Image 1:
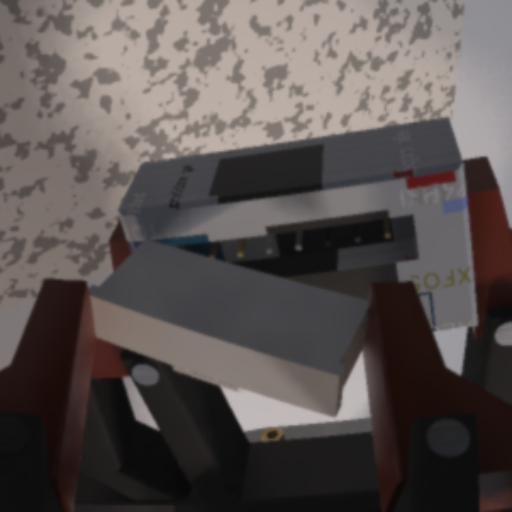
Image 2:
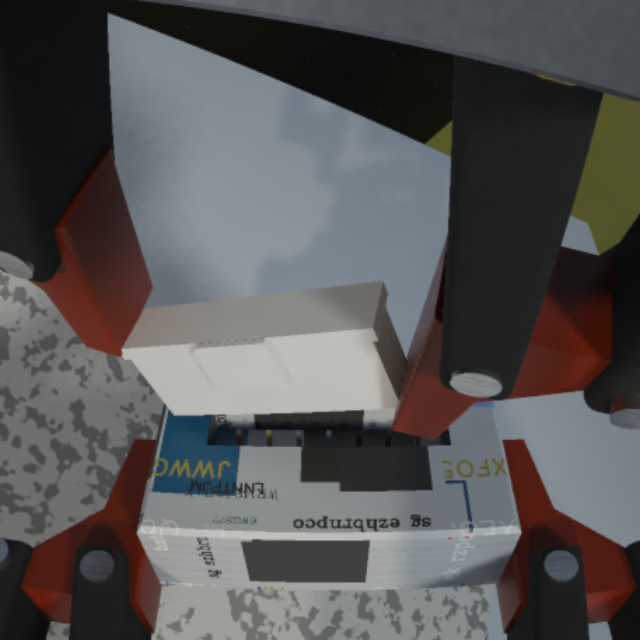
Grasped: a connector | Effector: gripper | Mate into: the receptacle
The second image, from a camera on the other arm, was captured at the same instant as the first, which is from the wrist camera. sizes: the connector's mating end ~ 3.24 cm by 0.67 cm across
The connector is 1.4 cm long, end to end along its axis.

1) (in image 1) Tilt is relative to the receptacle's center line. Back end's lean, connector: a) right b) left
b

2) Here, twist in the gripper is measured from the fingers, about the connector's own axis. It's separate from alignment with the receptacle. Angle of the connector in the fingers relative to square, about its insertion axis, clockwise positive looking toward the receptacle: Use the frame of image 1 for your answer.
-2°

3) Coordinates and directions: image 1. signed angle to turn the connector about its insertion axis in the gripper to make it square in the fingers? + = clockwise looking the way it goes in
+2°

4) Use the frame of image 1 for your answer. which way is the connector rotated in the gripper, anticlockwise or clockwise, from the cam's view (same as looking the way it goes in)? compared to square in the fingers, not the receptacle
anticlockwise

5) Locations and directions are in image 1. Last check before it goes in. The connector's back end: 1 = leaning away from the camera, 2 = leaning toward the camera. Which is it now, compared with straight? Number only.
1

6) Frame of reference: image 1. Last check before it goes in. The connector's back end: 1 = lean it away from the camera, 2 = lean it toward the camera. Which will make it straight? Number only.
2

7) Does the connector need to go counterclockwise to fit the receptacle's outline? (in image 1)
Yes

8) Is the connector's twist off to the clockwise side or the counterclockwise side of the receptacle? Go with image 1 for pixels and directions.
clockwise

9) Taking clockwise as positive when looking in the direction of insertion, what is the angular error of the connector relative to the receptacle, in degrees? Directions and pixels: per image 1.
12°

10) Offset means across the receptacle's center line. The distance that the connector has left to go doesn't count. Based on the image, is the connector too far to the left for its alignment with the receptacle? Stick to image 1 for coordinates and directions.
Yes

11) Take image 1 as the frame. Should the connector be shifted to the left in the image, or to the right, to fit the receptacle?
It should be shifted to the right.

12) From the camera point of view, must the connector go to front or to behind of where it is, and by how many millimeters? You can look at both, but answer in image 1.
To front, 2 mm

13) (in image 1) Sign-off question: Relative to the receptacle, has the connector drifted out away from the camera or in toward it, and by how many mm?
Out away from the camera, 2 mm

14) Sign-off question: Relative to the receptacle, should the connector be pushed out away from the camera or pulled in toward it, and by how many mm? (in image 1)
In toward the camera, 2 mm
